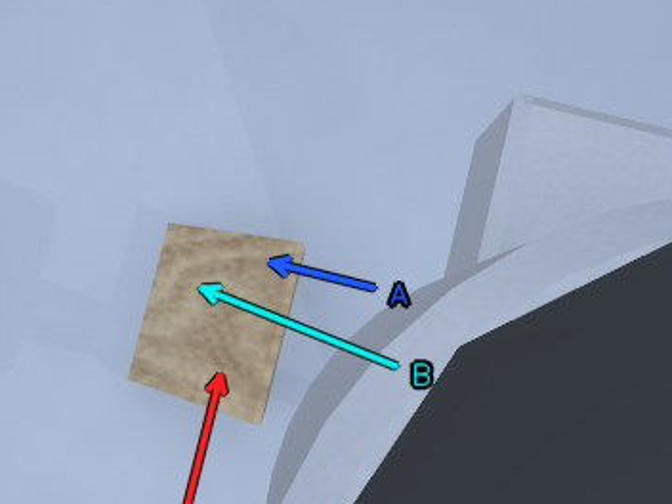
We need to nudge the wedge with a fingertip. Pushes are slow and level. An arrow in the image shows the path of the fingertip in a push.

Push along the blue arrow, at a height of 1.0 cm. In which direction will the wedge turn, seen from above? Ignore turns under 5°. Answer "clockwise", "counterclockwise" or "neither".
counterclockwise
